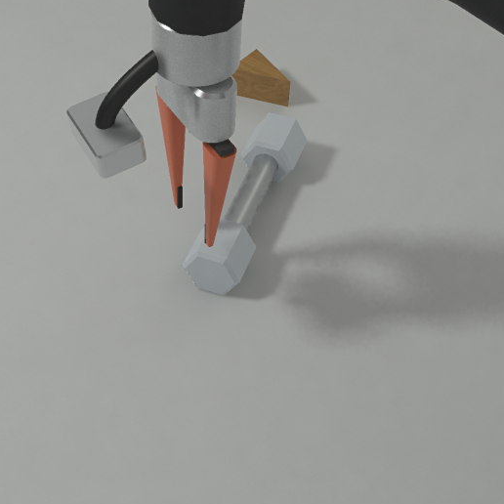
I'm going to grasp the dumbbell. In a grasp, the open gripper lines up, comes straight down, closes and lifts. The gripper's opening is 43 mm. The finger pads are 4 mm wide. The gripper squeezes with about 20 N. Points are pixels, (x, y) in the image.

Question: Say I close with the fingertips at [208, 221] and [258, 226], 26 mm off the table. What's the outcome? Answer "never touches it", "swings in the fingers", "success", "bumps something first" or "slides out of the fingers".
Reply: slides out of the fingers
